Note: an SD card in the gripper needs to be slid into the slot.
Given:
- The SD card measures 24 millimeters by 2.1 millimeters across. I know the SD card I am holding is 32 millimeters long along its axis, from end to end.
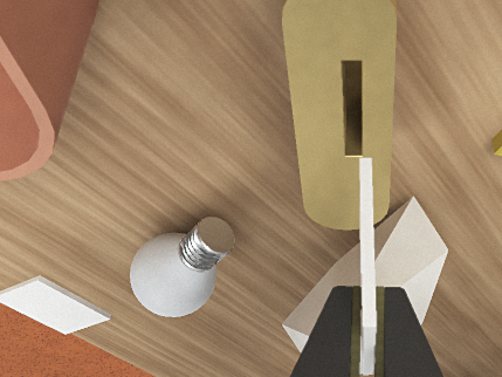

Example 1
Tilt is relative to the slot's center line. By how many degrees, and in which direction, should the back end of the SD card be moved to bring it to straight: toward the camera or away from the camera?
5.3°, toward the camera

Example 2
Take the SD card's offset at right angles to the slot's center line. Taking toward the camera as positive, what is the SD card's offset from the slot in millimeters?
-11 mm

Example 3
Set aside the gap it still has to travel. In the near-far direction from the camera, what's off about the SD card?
It's too far from the camera.

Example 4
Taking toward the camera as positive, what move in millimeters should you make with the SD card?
11 mm

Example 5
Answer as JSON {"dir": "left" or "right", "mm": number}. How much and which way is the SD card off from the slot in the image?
{"dir": "right", "mm": 2}

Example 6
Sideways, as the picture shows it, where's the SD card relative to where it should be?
Too far right

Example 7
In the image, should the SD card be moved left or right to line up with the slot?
Left
